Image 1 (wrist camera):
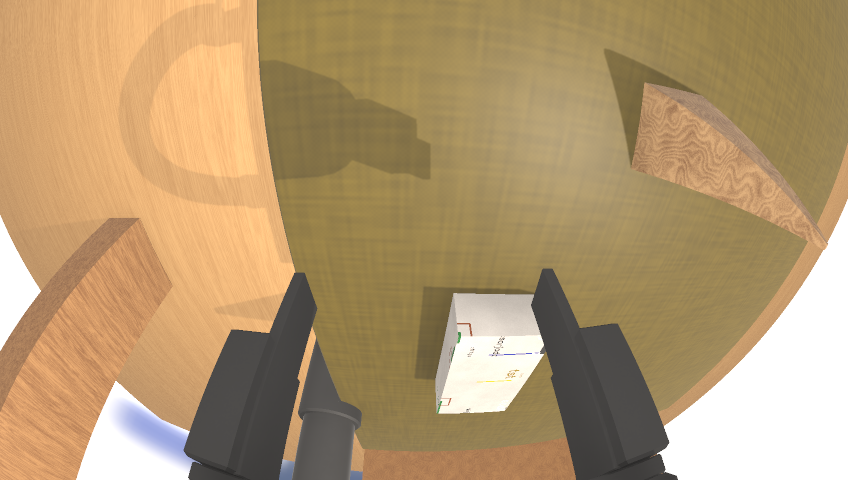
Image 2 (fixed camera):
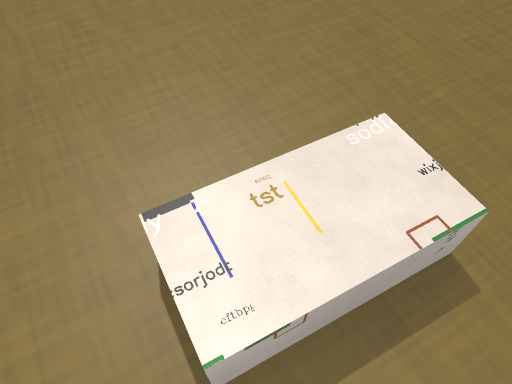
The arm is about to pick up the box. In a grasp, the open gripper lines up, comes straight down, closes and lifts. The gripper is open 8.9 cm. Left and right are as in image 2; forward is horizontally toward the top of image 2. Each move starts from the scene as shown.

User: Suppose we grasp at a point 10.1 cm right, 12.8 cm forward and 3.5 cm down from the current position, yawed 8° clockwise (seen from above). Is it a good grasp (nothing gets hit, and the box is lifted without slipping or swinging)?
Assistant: No.

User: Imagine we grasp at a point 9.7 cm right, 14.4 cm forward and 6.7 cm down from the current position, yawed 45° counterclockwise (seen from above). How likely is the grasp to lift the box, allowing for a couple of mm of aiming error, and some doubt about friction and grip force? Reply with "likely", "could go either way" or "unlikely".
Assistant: unlikely

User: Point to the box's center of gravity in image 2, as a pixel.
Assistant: (309, 235)

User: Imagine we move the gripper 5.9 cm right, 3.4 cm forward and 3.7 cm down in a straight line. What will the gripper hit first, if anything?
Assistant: Nothing

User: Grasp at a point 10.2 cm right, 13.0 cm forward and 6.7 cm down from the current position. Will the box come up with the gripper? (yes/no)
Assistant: yes

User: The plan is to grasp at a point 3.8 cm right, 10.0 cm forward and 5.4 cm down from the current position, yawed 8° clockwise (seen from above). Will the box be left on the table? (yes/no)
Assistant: no
